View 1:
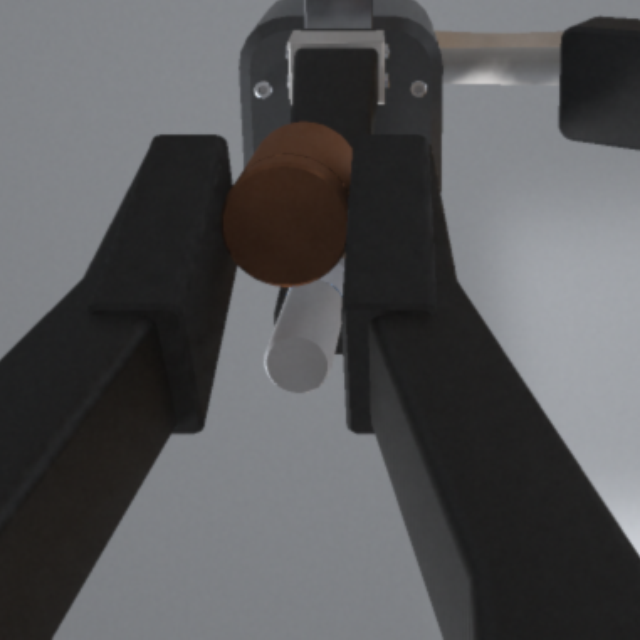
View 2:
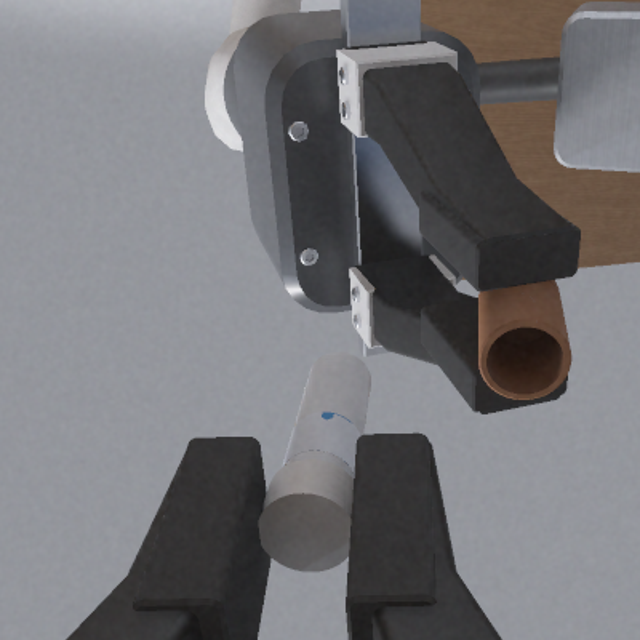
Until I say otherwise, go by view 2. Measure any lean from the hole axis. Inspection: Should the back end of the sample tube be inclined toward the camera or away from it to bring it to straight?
The back end should be inclined 2° away from the camera.
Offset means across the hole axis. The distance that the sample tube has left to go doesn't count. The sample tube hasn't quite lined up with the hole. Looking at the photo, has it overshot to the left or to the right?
It has overshot to the left.
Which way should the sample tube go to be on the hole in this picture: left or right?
right
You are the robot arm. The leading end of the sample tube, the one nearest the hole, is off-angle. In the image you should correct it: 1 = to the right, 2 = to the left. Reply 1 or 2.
1
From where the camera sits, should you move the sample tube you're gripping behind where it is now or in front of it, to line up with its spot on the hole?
In front
